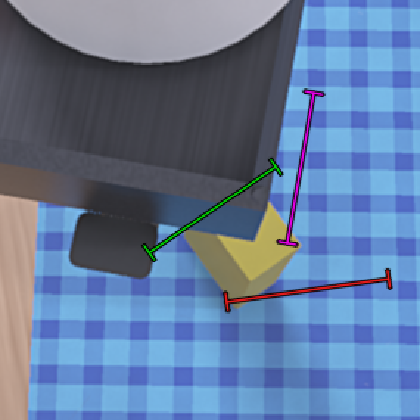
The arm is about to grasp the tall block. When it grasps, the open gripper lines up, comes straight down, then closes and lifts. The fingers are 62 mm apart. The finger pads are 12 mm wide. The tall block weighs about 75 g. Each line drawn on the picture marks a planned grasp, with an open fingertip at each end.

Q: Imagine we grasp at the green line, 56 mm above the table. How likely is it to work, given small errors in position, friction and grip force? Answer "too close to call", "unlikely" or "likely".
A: likely
